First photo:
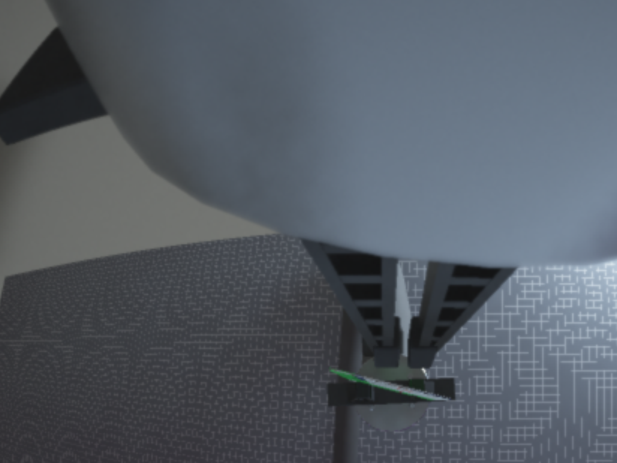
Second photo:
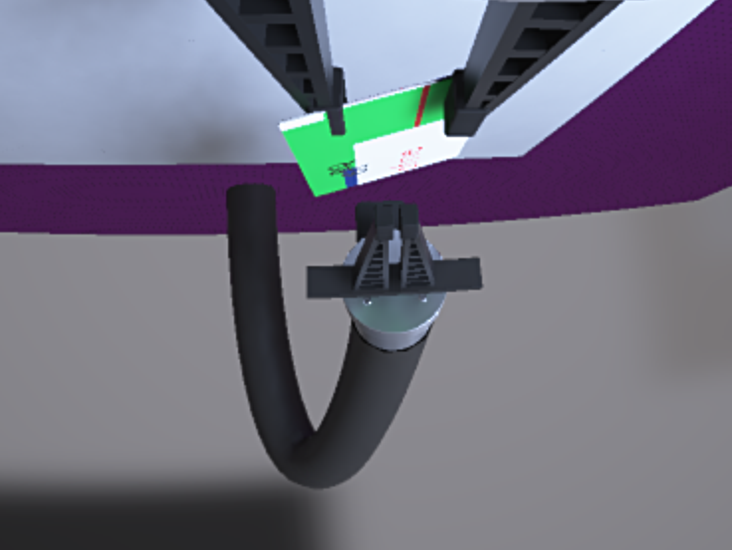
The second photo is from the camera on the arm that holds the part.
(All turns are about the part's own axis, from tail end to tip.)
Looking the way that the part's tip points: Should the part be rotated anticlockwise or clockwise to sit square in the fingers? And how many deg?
16.8° clockwise
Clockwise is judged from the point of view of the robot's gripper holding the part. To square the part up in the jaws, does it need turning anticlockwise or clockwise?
Clockwise
